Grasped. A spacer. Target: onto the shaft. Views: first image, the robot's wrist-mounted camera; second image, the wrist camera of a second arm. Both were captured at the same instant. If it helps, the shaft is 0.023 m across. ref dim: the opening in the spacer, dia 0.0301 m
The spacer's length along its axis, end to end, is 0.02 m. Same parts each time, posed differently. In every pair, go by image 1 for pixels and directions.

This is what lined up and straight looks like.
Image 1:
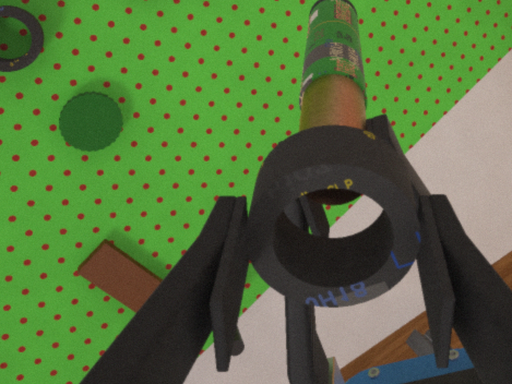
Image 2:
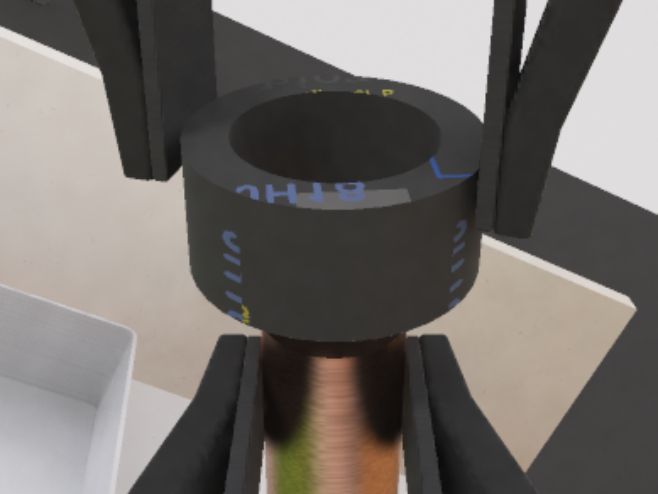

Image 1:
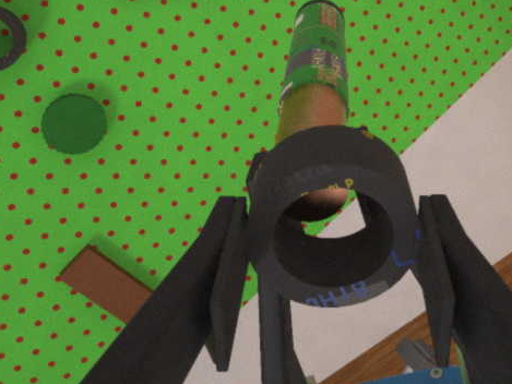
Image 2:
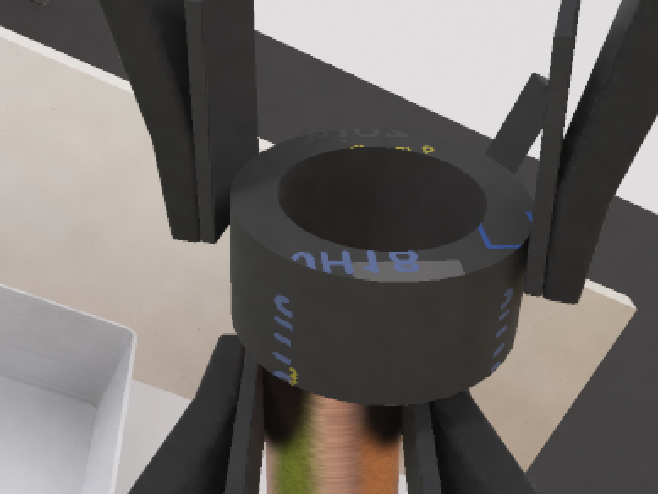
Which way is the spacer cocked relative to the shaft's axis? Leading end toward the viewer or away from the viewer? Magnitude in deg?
0 degrees
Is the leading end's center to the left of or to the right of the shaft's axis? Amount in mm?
right, 6.4 mm
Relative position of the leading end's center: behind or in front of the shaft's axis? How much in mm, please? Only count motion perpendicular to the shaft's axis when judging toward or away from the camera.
behind, 0.1 mm
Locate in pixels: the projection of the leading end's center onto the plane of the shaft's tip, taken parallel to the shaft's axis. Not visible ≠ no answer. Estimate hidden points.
(331, 189)
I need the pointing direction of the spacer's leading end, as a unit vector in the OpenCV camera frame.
[-0.07, -0.39, 0.92]

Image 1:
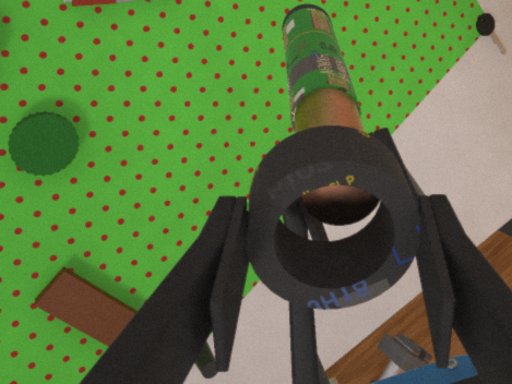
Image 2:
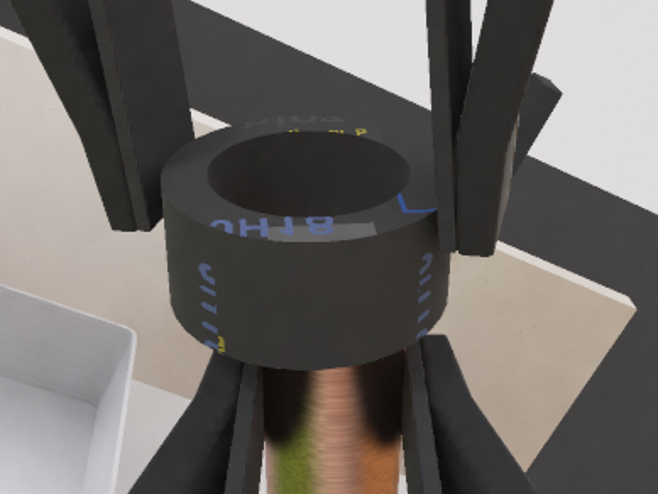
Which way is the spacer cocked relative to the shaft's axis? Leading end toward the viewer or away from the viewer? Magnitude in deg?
away, 3 degrees
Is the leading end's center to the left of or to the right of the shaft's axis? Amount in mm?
left, 4.1 mm
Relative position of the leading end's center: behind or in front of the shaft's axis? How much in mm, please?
in front, 2.0 mm
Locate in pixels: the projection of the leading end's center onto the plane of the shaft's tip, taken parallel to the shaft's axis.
(327, 189)
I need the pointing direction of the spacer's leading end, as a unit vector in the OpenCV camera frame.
[-0.12, -0.34, 0.93]

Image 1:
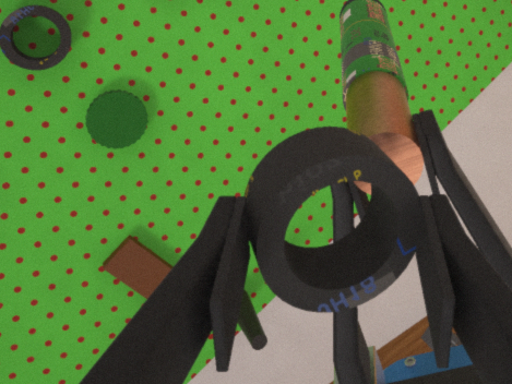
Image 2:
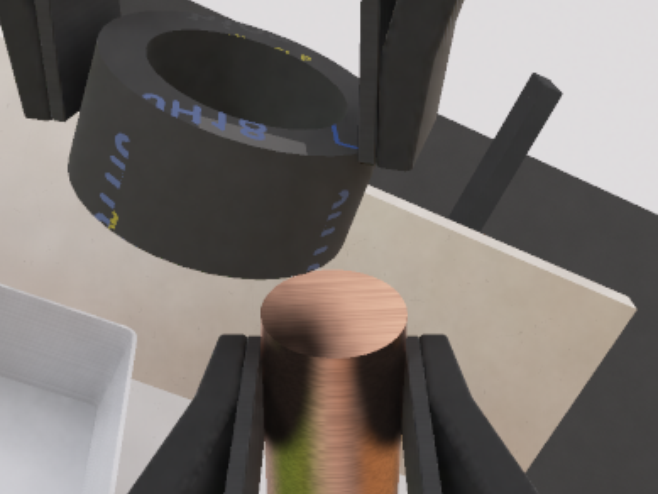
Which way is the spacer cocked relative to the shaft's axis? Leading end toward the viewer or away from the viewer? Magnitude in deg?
away, 5 degrees
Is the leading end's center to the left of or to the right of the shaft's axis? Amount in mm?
left, 19.7 mm
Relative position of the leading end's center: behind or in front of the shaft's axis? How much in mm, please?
in front, 1.4 mm
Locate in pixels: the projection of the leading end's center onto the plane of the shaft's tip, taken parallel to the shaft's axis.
(321, 165)
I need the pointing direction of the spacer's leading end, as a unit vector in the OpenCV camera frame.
[-0.33, -0.28, 0.90]
